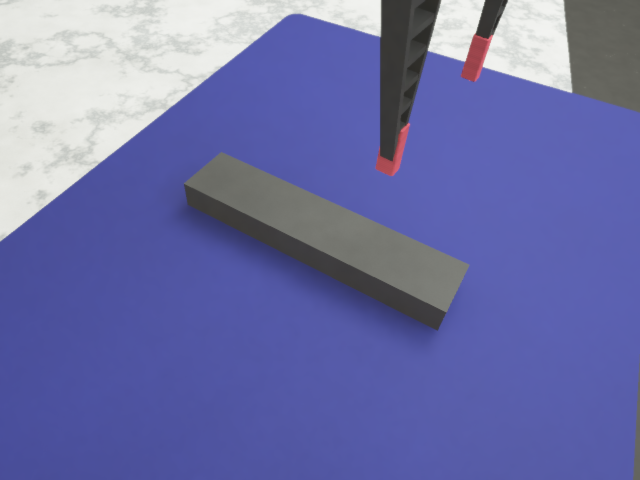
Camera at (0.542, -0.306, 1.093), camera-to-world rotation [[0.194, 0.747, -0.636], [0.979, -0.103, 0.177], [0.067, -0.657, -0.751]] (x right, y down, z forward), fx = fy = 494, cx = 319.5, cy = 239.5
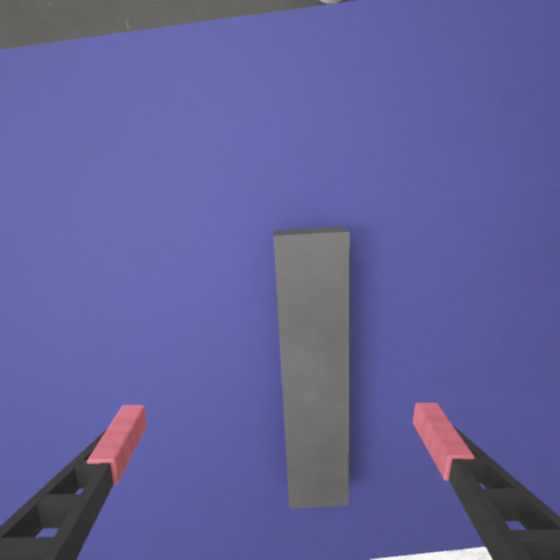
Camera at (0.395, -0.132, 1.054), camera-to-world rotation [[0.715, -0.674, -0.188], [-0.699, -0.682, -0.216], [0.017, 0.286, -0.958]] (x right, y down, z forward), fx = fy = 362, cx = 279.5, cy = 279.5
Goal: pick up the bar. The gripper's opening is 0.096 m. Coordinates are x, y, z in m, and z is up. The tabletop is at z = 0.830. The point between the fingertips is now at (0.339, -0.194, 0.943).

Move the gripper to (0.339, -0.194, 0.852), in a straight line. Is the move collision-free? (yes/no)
yes

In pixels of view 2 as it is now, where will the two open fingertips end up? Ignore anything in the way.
(197, 317) and (357, 317)

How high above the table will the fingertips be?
0.022 m
